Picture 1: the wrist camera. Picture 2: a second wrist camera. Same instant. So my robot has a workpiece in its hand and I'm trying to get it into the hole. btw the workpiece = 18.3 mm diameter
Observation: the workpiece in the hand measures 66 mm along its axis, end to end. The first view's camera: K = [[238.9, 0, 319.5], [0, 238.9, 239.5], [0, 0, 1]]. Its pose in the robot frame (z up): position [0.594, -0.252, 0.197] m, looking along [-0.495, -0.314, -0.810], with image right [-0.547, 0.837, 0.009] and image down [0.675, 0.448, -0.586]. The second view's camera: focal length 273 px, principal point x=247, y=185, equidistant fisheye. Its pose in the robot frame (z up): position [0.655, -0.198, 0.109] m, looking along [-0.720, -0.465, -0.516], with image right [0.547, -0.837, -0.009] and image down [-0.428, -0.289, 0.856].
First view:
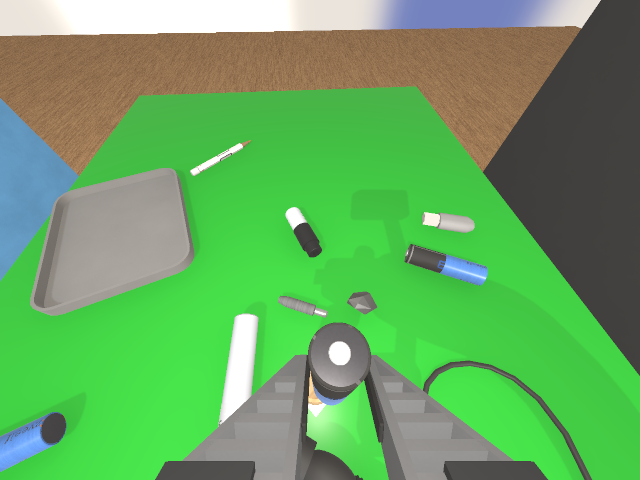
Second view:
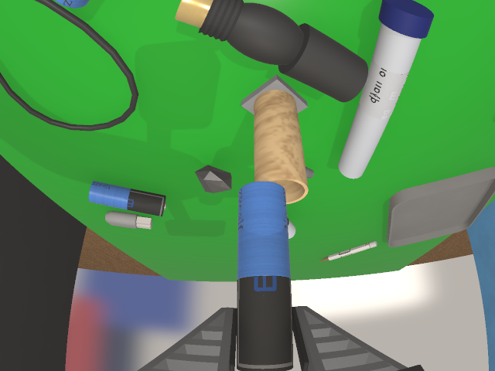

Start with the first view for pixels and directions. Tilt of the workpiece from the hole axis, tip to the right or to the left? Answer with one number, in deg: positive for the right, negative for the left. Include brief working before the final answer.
Tip at x=331, y=383
50 mm back along its center line: x=336, y=363
If it were straight, that would be at x=338, y=368
The difference has a component of 1.4 px to the left
At about 2.97 px/mm, that's 1.4 / 2.97 = 0.5 mm
Its back end leans asin(0.5 / 50) = 1° that way, so its tip points to the right
Answer: 1
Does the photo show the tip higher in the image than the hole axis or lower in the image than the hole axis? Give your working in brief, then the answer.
Tip at x=331, y=383, hole at x=315, y=377
Gap along the axis ≈ 1.6 mm
Pushed straight in, it lands at x=331, y=383
Its miss has a component of 6.6 px toward the bottom of the picture
Scale that way ≈ 2.25 px/mm
Offset = 6.6 / 2.25 = 2.9 mm
Answer: Lower
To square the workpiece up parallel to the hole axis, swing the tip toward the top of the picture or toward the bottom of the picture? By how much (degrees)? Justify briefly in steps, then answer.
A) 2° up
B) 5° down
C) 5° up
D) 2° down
Tip at x=331, y=383
50 mm back along its center line: x=336, y=363
If it were straight, that would be at x=338, y=368
The difference has a component of 4.7 px toward the top of the picture
At about 3.33 px/mm, that's 4.7 / 3.33 = 1.4 mm
Its back end leans asin(1.4 / 50) = 2° that way, so its tip points toward the bottom of the picture
Answer: A
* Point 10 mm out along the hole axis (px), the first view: x=315, y=374
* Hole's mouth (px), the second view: x=281, y=192
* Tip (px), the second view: x=261, y=192
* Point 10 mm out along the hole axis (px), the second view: x=282, y=215
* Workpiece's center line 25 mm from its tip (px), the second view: x=263, y=254
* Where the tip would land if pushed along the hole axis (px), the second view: x=261, y=188
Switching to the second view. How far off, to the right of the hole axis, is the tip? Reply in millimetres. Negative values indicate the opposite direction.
-7.7
